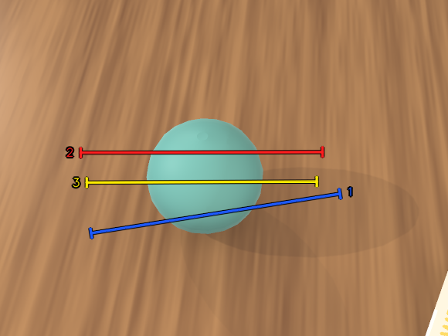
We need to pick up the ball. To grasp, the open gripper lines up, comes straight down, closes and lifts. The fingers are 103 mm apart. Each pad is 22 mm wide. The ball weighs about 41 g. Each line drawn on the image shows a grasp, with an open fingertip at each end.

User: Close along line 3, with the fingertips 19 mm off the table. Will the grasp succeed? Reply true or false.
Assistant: true
